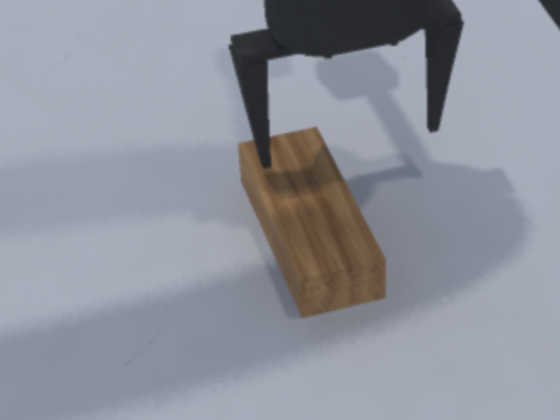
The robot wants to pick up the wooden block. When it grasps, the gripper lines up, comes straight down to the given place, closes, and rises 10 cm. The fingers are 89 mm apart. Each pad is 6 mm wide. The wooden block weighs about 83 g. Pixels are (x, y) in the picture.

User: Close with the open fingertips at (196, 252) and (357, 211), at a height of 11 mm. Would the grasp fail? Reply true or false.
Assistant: false
